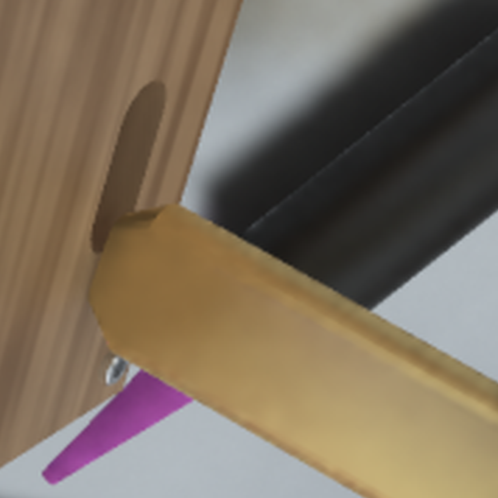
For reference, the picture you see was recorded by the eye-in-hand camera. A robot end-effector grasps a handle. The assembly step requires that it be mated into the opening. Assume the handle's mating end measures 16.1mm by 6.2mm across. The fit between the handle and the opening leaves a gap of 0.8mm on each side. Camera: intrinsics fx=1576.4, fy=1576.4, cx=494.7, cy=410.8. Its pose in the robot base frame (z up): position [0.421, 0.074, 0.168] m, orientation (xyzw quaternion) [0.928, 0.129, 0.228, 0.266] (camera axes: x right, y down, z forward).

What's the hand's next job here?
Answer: Tilt the handle's tail end 2 degrees up in the image, pivoting on its leading end. Turn it 3 degrees counterclockwise, as seen from its tail end. Shift the handle 8.3 mm up in the image and 3.9 mm toward the camera. Then guide it straight in.

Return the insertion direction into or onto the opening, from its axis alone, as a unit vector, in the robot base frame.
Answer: [-0.75, 0.00, -0.66]

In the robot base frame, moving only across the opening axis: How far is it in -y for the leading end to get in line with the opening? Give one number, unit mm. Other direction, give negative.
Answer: -9.1

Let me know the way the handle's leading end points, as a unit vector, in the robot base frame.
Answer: [-0.73, 0.03, -0.68]

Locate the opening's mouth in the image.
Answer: (128, 168)

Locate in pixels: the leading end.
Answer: (109, 258)

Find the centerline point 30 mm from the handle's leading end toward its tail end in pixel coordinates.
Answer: (381, 413)

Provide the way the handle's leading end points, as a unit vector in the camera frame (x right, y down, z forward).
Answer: [-0.86, -0.48, 0.15]

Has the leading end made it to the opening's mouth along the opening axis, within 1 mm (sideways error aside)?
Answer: Yes

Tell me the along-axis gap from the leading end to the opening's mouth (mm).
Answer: 0.8 mm

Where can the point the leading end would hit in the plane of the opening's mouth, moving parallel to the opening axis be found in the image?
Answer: (102, 255)

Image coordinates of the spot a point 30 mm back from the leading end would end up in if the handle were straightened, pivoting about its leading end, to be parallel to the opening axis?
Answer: (388, 402)
